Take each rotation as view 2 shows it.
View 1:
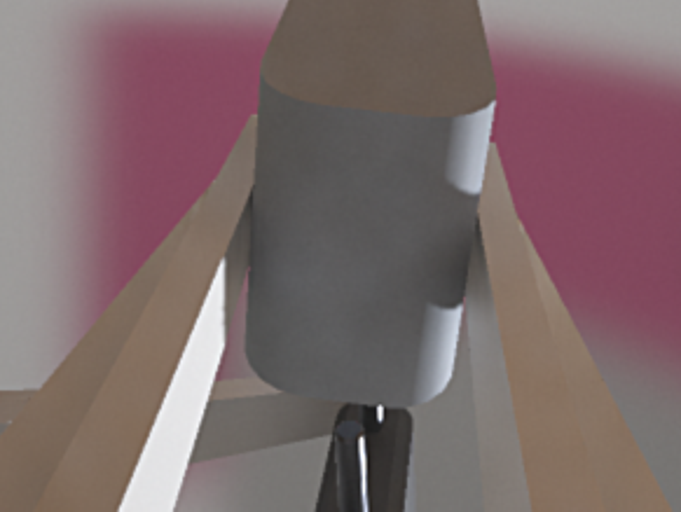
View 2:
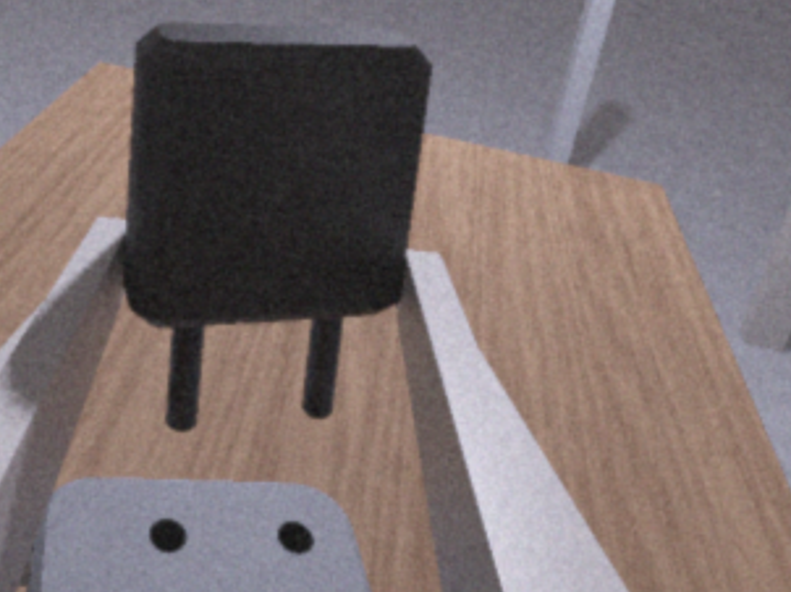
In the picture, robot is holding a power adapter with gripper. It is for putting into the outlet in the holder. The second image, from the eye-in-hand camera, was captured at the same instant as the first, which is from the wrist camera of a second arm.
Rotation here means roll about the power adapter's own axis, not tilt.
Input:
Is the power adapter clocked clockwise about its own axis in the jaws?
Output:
No
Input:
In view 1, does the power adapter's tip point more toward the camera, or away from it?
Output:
Toward
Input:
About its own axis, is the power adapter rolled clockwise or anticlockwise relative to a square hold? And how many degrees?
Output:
Anticlockwise, 18°
